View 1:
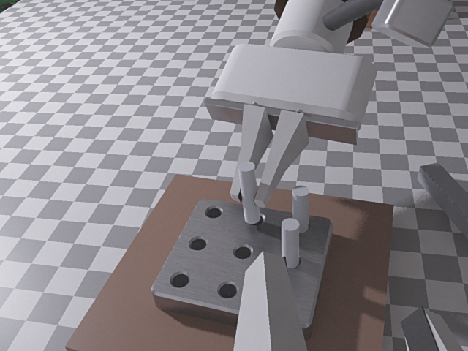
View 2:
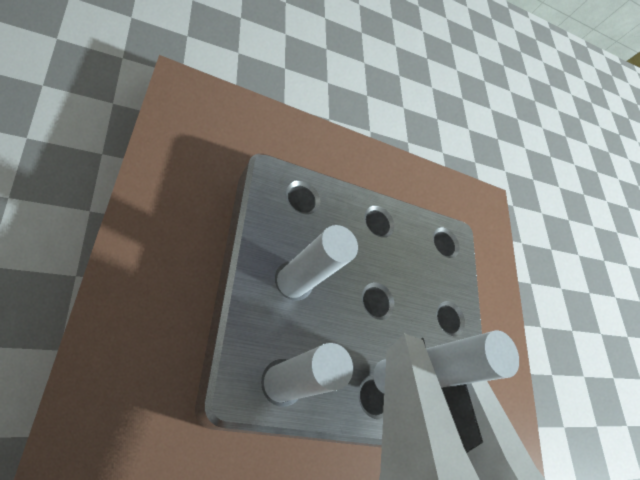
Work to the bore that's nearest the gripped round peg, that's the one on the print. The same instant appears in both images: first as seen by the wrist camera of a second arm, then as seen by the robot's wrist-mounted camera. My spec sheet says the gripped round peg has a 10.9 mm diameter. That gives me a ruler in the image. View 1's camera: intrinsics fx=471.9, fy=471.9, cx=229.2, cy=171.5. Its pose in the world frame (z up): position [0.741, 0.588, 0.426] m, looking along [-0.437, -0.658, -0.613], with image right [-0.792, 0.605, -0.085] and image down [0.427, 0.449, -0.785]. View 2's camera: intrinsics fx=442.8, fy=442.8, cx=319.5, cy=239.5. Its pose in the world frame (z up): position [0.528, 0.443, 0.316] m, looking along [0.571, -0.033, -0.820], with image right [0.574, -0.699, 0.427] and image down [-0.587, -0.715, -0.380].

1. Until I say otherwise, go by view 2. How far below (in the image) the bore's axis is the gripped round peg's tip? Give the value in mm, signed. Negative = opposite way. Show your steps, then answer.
Tip at [387, 377], bore at [376, 396]
Gap along the axis ≈ 5.3 mm
Pushed straight in, it lands at [378, 379]
Its miss has a component of 16.8 px toward the top of the picture
Scale that way ≈ 3.24 px/mm
Offset = 16.8 / 3.24 = 5.2 mm
=> -5.2
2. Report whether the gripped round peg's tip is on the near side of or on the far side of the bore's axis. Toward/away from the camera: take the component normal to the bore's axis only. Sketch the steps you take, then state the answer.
View 2: tip at [387, 377], bore at [376, 396]
View 1: tip at [252, 218], bore at [256, 218]
Let g be the gap along the axis, d the offset away from view 2's camera, and s the offset downward in view 2
s ≈ -5.2 mm
In view 2 it looks 4.7 mm out along the axis: 0.54 g + 0.84 d + 0.03 s = 4.7
In view 1 it looks 0.3 mm out along the axis: 0.72 g + 0.02 d + 0.69 s = 0.3
Solving: g = 5.3 mm, d = 2.4 mm
=> far side
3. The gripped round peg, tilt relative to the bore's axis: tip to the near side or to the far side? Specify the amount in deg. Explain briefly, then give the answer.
If it were straight, the gripped round peg would be seen about 34° from end-on
It's seen about 36° from end-on
Its tail end leans 36 - 34 = 2° to the far side, so its tip points to the near side
=> near side, 2 deg
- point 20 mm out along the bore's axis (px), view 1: [254, 198]
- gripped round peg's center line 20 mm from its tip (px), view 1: [250, 197]
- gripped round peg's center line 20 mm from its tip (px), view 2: [428, 368]
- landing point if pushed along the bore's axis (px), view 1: [252, 223]
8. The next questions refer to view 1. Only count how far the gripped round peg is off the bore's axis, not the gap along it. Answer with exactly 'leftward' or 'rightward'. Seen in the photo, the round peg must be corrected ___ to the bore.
rightward
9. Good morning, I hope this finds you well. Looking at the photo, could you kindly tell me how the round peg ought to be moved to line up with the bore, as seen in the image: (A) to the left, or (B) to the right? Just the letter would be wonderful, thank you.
B
